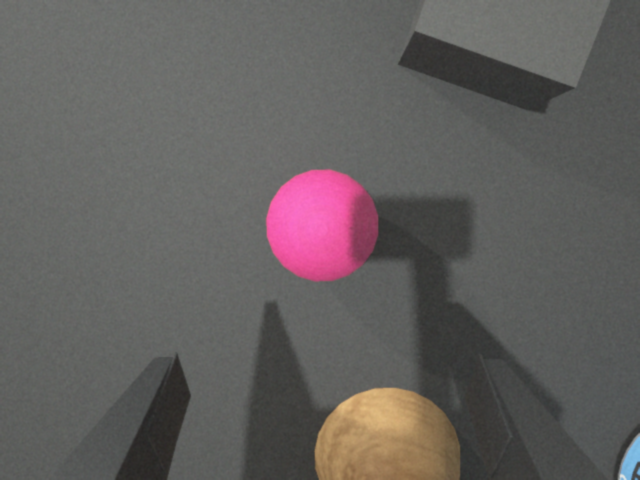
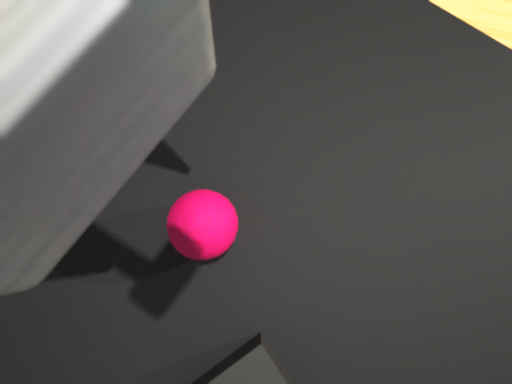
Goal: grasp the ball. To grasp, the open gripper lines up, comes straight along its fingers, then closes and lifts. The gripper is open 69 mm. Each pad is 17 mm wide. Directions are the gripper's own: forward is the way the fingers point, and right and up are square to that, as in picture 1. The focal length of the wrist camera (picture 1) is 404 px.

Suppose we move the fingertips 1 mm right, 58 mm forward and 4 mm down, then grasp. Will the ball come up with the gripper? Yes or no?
Yes
